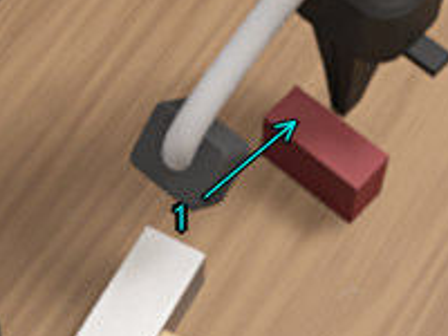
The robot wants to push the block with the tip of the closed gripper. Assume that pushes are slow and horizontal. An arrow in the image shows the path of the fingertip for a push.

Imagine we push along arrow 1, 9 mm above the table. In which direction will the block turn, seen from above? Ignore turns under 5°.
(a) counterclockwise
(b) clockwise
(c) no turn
b
